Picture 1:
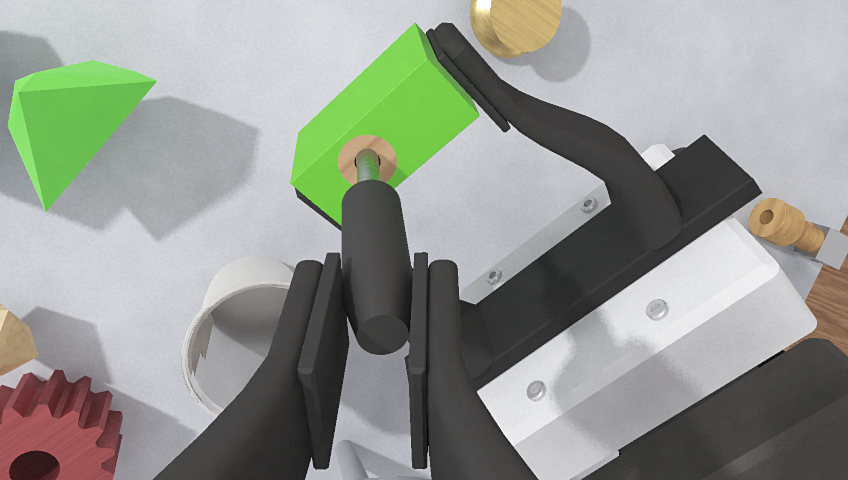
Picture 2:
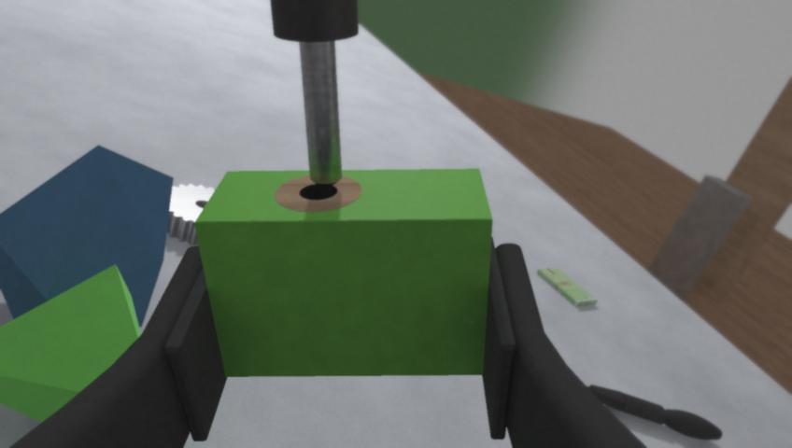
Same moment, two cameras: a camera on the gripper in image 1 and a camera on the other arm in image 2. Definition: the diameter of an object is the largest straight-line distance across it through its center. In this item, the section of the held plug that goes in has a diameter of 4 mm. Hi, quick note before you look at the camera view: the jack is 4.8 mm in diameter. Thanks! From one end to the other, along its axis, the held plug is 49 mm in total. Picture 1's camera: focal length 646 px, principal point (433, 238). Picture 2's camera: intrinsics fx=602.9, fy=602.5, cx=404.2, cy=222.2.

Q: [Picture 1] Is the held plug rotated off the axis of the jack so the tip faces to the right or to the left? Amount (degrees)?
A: left, 1°
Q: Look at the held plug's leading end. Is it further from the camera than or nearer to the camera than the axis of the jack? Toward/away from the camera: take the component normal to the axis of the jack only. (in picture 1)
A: nearer
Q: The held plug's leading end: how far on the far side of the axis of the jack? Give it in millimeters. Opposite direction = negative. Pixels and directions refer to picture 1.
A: -1.4
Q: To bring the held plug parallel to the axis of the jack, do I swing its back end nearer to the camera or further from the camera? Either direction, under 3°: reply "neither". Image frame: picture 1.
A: neither
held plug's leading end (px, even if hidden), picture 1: (367, 157)
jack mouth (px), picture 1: (367, 162)
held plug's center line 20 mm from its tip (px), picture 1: (371, 212)
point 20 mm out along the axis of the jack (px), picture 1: (370, 218)
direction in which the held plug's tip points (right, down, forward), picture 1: [-0.12, -0.53, 0.84]
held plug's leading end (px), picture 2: (326, 181)
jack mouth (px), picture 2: (318, 191)
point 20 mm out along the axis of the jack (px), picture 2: (303, 24)
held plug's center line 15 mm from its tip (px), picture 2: (318, 60)
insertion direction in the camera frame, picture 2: [0.01, 0.88, 0.48]
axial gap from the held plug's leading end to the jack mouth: 0.9 mm
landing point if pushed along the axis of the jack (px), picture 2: (326, 188)
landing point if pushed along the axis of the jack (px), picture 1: (366, 155)
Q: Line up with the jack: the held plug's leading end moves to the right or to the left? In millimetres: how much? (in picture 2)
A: left, 1.1 mm
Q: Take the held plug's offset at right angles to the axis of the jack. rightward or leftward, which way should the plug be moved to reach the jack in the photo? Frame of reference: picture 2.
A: leftward
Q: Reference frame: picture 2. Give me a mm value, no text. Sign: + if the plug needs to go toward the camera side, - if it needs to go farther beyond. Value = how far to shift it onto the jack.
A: 0.9
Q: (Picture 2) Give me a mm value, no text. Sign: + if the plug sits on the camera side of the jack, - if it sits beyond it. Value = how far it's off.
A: -0.9
